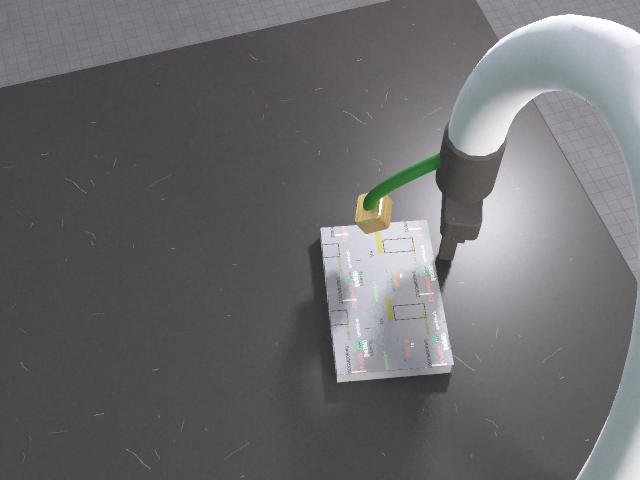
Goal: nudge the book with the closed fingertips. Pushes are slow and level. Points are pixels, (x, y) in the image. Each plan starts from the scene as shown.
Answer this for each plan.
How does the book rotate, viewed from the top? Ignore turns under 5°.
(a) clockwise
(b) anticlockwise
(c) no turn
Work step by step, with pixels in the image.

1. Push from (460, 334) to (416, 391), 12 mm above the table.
Center of mass: (383, 297)
Looking along the push, its line passes 92 mm left of the center of mass.
Pushing on the left turns it clockwise.
Answer: a

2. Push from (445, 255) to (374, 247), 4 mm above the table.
Center of mass: (383, 297)
Looking along the push, its line passes 68 mm right of the center of mass.
Pushing on the right turns it counterclockwise.
Answer: b

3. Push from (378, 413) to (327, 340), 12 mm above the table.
Center of mass: (383, 297)
Looking along the push, its line passes 82 mm left of the center of mass.
Pushing on the left turns it clockwise.
Answer: a

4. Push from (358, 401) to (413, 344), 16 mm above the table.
Center of mass: (383, 297)
Looking along the push, its line passes 62 mm right of the center of mass.
Pushing on the right turns it counterclockwise.
Answer: b

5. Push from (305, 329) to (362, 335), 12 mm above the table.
Center of mass: (383, 297)
Looking along the push, its line passes 51 mm right of the center of mass.
Pushing on the right turns it counterclockwise.
Answer: b
